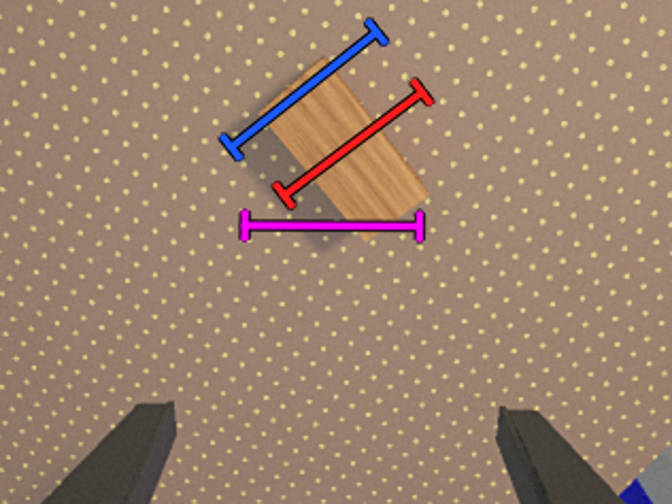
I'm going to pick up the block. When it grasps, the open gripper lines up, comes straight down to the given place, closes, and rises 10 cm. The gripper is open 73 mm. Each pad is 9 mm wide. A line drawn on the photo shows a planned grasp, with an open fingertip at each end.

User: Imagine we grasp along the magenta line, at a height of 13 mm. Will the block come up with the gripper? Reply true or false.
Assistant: false
